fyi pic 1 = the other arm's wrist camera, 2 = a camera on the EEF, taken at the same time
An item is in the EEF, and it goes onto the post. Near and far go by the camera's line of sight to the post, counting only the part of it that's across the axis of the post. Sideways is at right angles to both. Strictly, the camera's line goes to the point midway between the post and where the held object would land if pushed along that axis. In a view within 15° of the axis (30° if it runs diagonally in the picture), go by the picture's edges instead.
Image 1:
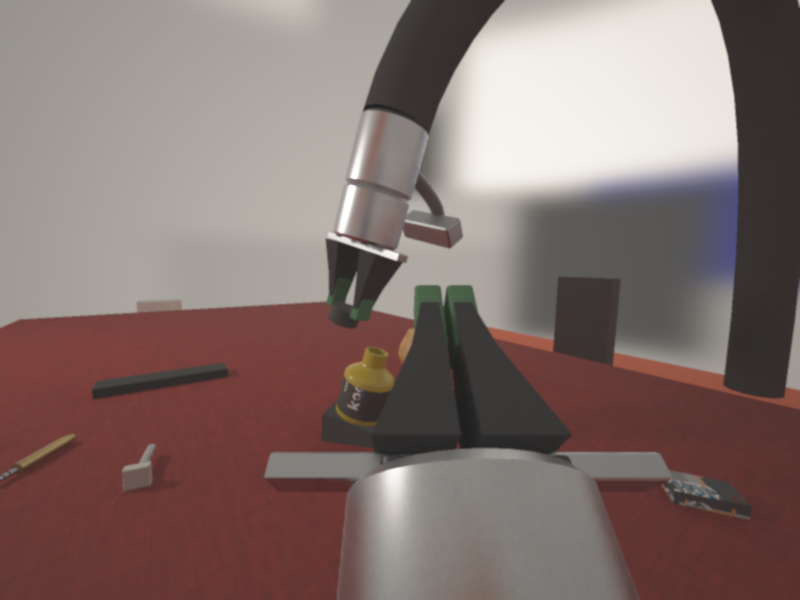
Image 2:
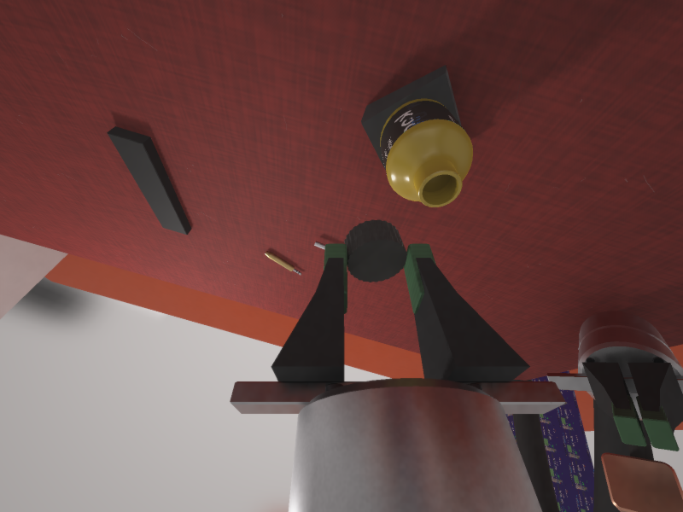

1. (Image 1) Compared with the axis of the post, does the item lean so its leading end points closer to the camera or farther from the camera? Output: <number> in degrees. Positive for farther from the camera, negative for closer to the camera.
2
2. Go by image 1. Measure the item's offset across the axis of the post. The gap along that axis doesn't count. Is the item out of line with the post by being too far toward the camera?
No
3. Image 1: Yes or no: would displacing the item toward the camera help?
Yes
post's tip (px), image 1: [377, 351]
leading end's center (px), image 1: [342, 321]
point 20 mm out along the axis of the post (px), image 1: [383, 329]
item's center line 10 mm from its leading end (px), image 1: [346, 311]
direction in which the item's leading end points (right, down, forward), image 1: [-0.36, 0.91, 0.19]
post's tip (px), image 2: [440, 190]
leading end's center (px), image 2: [371, 242]
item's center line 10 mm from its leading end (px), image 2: [375, 256]
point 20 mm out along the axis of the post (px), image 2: [452, 217]
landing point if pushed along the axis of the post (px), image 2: [369, 222]
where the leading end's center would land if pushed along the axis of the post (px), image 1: [338, 337]
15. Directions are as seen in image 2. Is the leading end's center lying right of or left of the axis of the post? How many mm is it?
left, 35.9 mm
